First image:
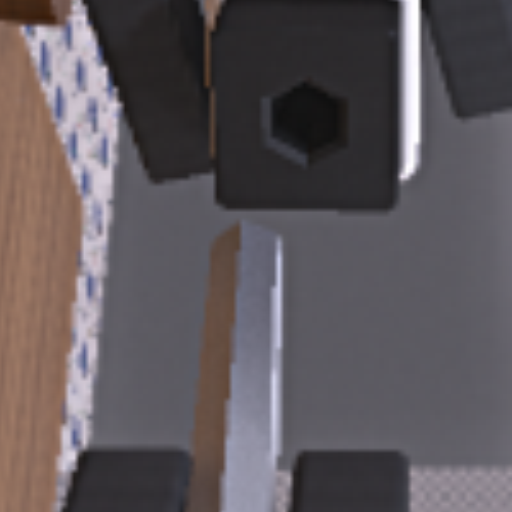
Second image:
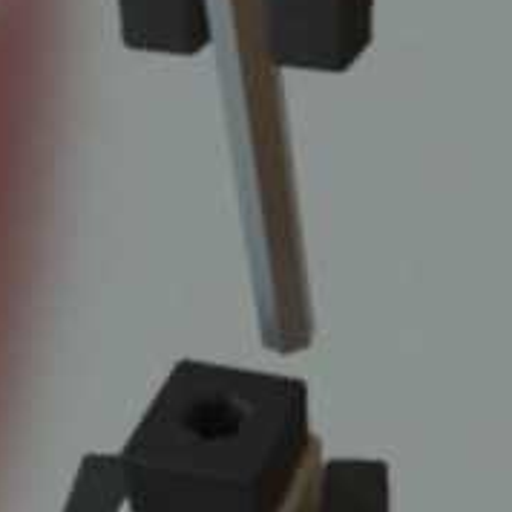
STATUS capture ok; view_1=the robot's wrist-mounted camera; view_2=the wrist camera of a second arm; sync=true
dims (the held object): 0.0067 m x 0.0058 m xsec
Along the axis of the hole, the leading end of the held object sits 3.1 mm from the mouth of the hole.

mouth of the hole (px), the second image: (216, 415)

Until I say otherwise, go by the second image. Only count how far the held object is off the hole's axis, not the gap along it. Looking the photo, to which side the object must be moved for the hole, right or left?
Left
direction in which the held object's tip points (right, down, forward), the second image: [0.07, 0.82, 0.57]
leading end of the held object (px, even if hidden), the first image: (247, 251)
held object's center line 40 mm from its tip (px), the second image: (242, 16)
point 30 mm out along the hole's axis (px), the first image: (274, 278)
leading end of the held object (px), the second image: (289, 340)
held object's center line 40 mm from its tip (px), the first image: (231, 506)
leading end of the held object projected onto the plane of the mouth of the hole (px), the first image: (250, 236)

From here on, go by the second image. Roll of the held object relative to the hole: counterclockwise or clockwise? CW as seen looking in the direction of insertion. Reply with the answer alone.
counterclockwise

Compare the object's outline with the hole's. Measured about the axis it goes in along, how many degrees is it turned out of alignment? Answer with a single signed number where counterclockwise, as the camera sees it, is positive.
+7 degrees
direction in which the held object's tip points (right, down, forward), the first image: [-0.10, -0.38, 0.92]
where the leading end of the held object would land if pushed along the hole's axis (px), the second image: (290, 360)

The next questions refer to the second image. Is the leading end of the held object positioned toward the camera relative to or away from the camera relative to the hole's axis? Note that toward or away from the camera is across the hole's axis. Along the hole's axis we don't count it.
away

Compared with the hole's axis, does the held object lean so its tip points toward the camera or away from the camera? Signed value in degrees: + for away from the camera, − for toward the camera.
-2

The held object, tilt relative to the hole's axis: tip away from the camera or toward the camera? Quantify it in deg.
toward, 2°
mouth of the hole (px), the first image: (305, 122)

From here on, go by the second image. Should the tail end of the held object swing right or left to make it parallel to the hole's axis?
right

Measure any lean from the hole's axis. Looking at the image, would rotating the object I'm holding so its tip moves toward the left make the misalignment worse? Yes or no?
No
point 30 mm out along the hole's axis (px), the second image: (191, 185)
